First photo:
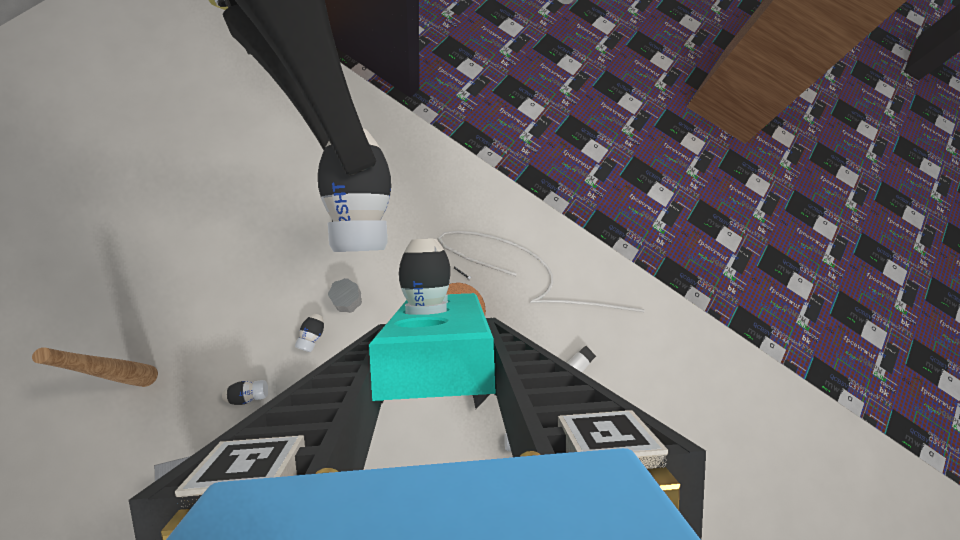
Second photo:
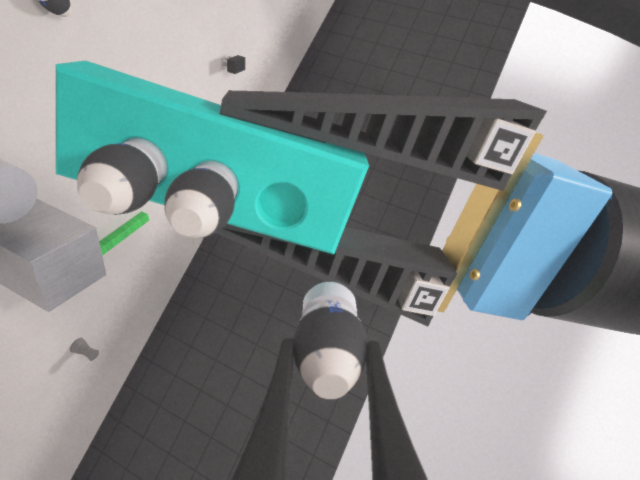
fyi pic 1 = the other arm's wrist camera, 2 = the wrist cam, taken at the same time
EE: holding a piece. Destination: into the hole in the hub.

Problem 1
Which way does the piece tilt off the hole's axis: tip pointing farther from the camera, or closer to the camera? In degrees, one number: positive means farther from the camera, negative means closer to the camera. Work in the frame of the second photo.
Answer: 0
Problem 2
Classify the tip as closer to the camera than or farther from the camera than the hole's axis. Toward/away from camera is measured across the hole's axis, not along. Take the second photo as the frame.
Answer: farther
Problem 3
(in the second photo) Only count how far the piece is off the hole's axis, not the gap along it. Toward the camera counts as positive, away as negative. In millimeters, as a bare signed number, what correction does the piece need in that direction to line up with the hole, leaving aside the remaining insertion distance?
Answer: 20
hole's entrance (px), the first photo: (421, 321)
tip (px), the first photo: (359, 250)
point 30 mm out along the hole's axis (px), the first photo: (417, 238)
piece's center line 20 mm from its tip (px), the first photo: (355, 184)
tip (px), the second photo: (329, 300)
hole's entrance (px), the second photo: (281, 206)
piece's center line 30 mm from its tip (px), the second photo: (330, 369)
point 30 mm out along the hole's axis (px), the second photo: (271, 246)
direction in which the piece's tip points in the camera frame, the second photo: [0.01, -0.47, 0.88]
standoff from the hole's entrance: 27 mm
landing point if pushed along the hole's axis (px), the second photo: (328, 258)
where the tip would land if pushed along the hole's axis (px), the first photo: (364, 338)
